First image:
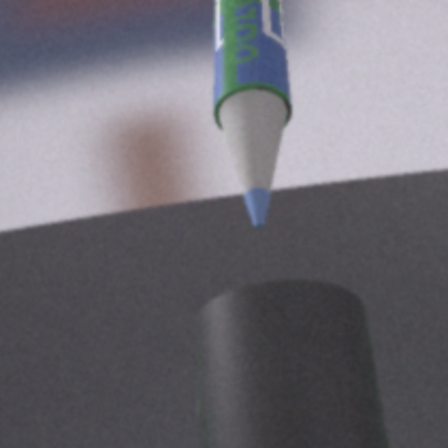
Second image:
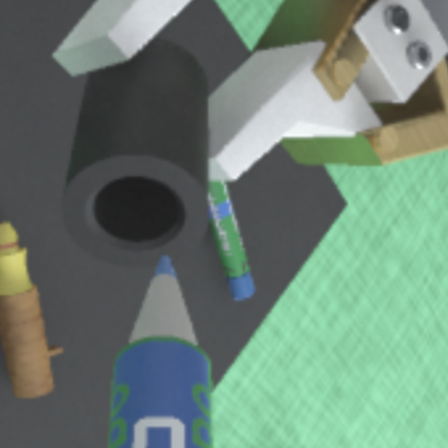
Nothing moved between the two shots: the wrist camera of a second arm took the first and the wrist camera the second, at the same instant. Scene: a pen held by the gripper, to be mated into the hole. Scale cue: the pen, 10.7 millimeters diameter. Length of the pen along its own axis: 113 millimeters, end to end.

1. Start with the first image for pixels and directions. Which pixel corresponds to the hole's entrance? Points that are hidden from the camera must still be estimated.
[280, 323]
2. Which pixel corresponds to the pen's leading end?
[259, 226]
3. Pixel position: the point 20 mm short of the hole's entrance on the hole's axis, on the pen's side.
[268, 189]
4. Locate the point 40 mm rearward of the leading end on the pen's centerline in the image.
[249, 16]
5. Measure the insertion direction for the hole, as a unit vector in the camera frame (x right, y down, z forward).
[0.13, 0.86, -0.50]
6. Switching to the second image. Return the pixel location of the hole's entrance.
[135, 214]
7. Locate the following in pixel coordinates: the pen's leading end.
[165, 259]
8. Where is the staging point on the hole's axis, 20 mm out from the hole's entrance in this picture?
[126, 320]
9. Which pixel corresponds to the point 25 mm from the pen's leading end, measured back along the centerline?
[161, 415]
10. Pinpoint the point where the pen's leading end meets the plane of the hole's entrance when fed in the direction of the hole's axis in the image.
[167, 204]
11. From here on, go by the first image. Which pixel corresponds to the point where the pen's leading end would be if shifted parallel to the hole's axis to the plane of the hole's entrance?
[265, 307]
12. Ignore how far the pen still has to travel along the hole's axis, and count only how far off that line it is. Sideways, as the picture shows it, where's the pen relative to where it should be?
Too far left
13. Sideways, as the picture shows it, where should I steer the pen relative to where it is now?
Further right
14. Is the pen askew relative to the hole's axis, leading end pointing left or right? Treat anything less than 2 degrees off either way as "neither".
neither
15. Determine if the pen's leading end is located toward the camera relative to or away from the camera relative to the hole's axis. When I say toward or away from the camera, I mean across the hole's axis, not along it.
Toward
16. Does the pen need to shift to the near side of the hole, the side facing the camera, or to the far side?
far
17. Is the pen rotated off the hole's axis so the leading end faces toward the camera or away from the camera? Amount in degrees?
Away, 2 degrees
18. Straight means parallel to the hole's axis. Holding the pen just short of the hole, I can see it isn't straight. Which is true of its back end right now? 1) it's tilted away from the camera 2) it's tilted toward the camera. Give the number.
2
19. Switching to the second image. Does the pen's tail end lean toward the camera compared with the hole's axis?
Yes
